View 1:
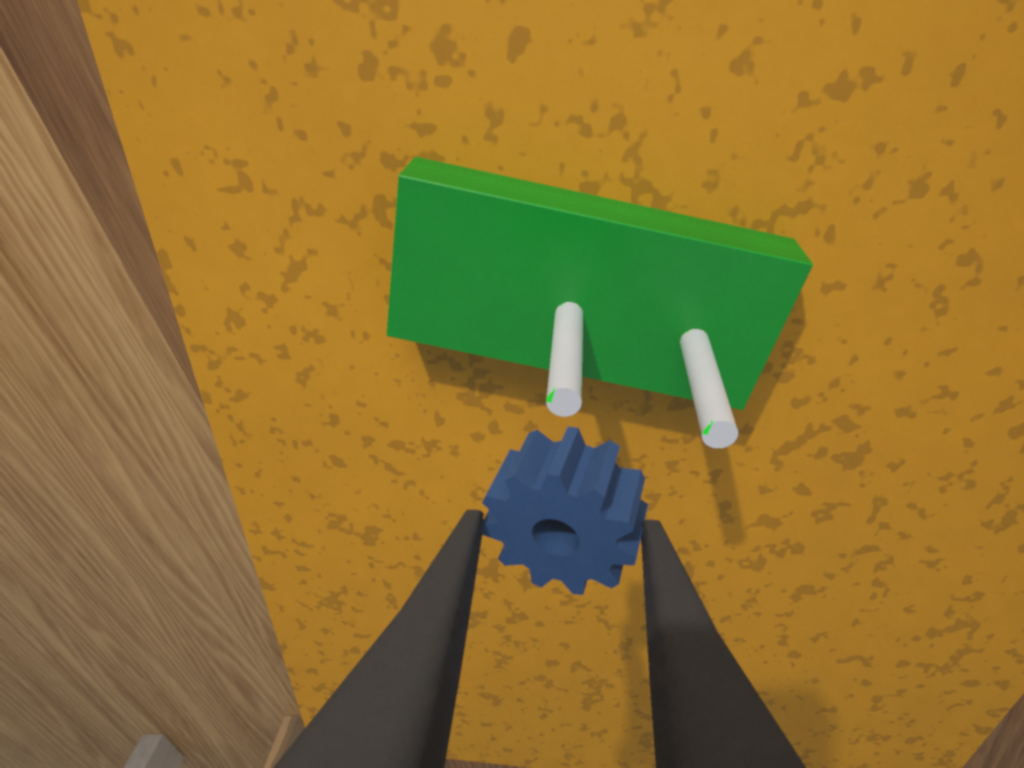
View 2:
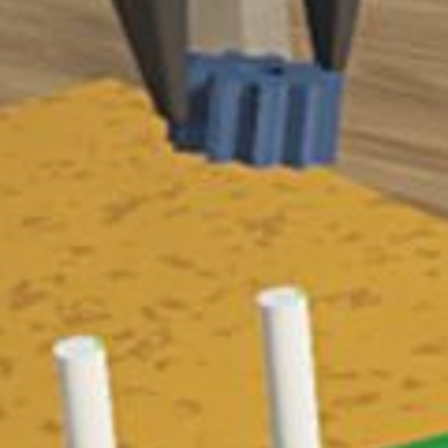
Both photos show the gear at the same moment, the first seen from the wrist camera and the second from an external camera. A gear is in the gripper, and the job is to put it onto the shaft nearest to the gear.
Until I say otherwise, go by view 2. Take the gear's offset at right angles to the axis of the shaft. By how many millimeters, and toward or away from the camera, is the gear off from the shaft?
1 mm toward the camera.

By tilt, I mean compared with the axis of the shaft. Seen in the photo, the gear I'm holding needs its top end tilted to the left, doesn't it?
Yes

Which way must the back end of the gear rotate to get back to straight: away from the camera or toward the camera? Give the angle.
Toward the camera, 7°

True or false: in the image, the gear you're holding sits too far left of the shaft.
True

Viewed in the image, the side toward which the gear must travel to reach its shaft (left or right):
Right

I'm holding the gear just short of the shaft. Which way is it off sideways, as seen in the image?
Left.
